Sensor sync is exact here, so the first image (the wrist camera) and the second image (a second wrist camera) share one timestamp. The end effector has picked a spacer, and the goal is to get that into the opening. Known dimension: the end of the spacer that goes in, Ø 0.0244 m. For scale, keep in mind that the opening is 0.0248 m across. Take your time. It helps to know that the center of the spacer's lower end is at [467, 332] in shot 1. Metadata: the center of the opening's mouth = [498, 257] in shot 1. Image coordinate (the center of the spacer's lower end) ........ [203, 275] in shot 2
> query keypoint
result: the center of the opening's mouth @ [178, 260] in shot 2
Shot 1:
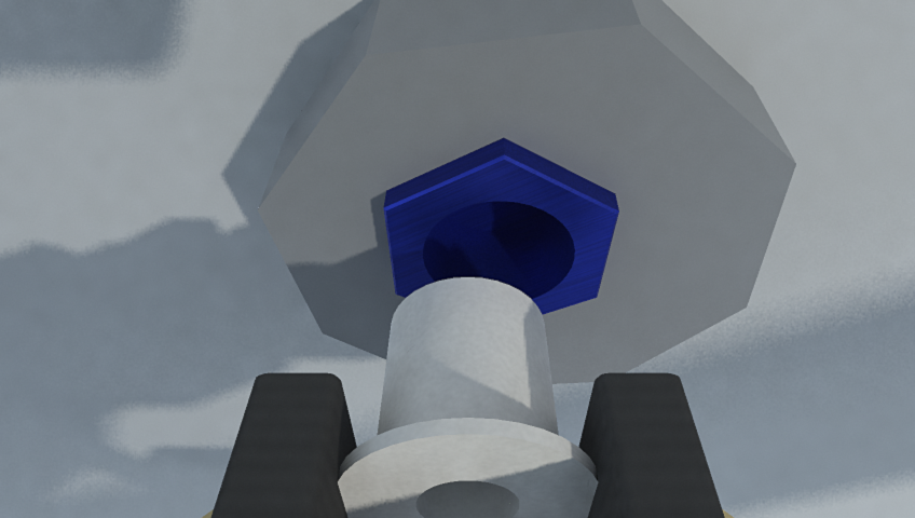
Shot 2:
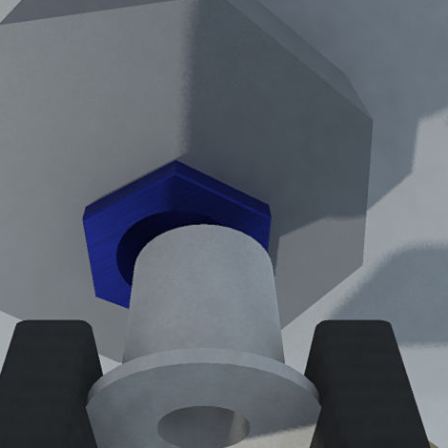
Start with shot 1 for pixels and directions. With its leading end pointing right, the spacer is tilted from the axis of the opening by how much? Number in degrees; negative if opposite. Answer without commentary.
-1.2
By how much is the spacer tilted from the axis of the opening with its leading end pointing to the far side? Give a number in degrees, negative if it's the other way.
+5.2
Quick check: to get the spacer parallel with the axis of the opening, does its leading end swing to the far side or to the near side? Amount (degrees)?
Near side, 5.2°
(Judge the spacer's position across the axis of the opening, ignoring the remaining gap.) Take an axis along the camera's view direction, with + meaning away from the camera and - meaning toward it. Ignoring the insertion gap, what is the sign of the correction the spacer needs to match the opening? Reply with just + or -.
-
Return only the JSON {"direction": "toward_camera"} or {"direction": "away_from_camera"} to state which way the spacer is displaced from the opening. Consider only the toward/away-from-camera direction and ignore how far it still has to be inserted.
{"direction": "away_from_camera"}
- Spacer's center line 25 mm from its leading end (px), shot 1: [467, 481]
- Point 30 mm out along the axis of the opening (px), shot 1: [502, 428]
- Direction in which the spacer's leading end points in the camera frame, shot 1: [0.00, -0.67, 0.74]
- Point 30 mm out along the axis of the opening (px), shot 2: [174, 389]
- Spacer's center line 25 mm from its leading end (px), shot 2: [203, 407]
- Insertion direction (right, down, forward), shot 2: [-0.02, -0.60, 0.80]
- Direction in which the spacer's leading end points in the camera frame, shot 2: [0.00, -0.67, 0.74]
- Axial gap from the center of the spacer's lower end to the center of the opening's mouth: 10.7 mm
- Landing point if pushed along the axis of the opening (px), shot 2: [202, 236]
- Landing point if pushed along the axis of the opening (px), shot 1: [469, 281]
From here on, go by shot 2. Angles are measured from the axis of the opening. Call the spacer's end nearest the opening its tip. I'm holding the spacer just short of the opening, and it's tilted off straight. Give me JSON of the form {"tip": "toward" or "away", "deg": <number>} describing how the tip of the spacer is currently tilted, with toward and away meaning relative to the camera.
{"tip": "toward", "deg": 5.2}
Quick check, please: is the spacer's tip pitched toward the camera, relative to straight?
Yes
